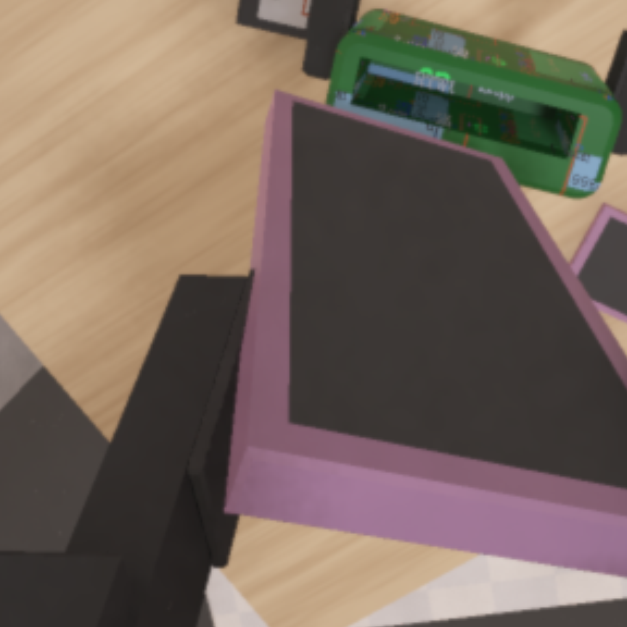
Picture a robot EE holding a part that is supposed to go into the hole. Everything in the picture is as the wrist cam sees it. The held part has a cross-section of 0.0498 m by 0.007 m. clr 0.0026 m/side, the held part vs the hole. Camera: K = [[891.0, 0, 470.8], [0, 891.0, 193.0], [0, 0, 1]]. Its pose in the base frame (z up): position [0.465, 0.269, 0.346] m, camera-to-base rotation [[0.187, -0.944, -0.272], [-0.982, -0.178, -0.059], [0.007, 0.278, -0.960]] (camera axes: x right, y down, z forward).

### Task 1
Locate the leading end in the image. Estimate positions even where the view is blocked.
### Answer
(387, 139)
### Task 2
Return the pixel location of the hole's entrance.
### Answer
(465, 109)
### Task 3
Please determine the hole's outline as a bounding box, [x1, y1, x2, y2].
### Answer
[349, 56, 581, 159]
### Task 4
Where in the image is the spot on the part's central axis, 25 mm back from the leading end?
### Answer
(399, 182)
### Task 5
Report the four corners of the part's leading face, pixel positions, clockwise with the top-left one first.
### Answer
(277, 92), (497, 159), (487, 182), (269, 118)
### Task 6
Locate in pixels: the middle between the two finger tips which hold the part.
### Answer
(464, 318)
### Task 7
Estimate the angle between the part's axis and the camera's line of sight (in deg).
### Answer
19
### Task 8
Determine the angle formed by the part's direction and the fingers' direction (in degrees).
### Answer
17
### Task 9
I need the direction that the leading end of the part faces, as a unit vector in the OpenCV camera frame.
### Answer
[-0.18, -0.37, 0.91]
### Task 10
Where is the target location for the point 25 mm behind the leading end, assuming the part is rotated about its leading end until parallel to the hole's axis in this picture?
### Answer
(374, 176)
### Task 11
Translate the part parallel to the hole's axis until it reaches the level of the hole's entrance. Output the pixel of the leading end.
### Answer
(398, 105)
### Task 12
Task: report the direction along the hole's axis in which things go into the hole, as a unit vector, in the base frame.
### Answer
[0.05, 0.00, -1.00]
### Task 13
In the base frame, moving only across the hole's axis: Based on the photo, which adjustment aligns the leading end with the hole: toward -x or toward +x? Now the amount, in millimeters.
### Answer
2.1 mm +x
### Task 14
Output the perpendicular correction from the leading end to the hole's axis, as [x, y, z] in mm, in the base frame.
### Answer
[2.1, -16.1, 0.1]
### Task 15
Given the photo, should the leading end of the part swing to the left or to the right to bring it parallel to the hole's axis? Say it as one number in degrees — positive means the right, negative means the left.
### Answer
11
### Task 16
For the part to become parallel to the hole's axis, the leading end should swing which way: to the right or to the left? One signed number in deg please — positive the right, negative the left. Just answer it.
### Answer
11
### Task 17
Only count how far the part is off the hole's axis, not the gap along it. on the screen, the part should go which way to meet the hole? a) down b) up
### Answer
a
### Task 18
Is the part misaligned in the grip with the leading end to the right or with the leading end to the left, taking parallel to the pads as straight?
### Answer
left
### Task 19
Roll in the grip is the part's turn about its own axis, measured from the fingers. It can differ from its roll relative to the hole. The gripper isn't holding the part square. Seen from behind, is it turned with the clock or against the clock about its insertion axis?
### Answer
It's turned with the clock.
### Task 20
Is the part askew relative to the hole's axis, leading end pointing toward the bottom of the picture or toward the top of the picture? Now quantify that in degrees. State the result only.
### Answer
3 degrees up
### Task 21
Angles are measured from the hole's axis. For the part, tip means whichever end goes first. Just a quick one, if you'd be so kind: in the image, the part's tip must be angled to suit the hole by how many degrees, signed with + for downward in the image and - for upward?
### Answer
+3°
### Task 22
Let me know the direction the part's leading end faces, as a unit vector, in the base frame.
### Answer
[0.07, 0.19, -0.98]
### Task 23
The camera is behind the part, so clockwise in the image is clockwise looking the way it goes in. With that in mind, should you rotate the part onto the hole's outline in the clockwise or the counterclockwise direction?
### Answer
Rotate it in the counterclockwise direction.
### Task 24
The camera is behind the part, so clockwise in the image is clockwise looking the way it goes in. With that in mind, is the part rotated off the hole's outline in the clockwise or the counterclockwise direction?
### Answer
It's rotated off in the clockwise direction.
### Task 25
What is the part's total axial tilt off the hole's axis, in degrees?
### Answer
11
